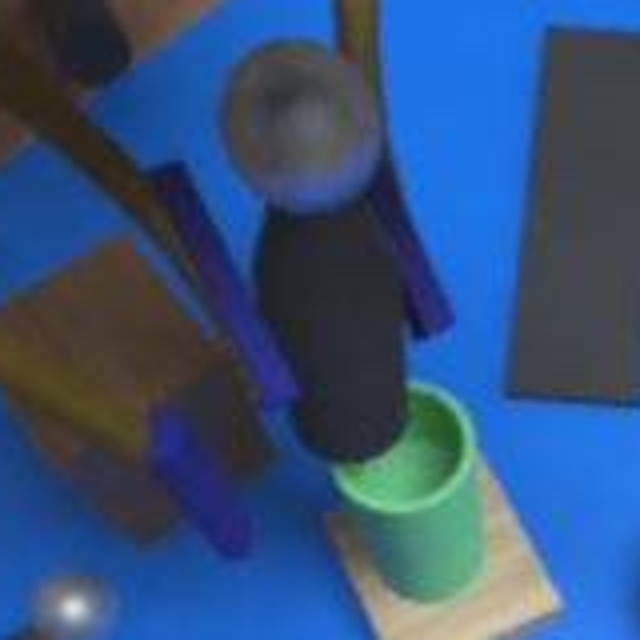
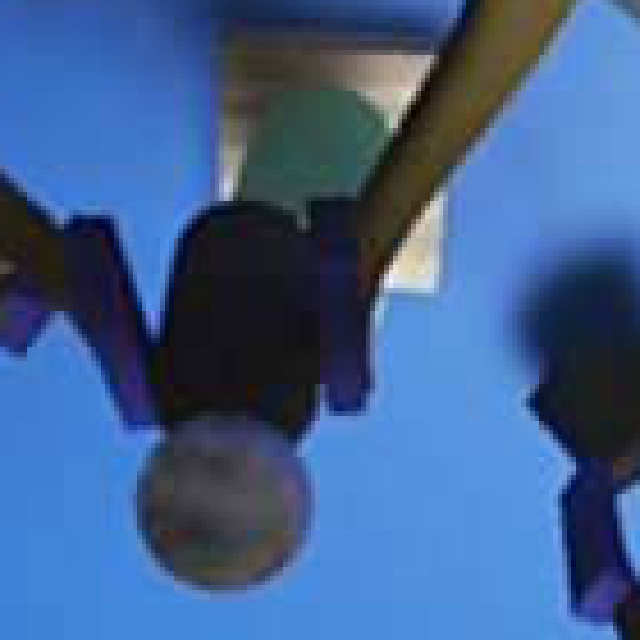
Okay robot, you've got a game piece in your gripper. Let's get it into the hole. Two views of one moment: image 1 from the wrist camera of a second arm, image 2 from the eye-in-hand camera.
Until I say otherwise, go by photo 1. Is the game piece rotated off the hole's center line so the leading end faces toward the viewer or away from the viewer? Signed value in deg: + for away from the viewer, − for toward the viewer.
-3
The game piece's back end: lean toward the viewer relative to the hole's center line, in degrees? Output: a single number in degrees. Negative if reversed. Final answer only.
-3
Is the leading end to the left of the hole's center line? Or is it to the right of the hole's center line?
Left
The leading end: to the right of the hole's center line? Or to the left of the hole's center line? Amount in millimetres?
Left, 7.4 mm
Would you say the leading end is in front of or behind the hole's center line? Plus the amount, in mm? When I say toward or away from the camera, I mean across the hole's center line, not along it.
Behind, 5.8 mm
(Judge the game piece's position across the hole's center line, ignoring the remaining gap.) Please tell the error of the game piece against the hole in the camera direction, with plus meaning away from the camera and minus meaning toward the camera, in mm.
+5.8 mm
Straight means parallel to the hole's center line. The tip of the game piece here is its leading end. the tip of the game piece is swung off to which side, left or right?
left
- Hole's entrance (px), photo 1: (401, 444)
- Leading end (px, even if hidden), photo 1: (350, 414)
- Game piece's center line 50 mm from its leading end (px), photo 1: (315, 209)
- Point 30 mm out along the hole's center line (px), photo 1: (378, 358)
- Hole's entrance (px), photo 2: (292, 292)
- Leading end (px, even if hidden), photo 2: (245, 267)
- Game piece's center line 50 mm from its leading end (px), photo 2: (229, 440)
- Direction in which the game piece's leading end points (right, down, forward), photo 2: [0.00, -0.55, 0.84]
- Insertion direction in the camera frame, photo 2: [0.10, -0.58, 0.81]
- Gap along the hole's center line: 5.9 mm
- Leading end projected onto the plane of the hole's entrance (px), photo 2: (250, 250)
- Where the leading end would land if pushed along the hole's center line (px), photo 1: (355, 429)
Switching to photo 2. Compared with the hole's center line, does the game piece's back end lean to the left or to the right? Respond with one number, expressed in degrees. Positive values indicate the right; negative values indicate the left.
5
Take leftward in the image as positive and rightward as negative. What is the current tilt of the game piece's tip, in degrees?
5°
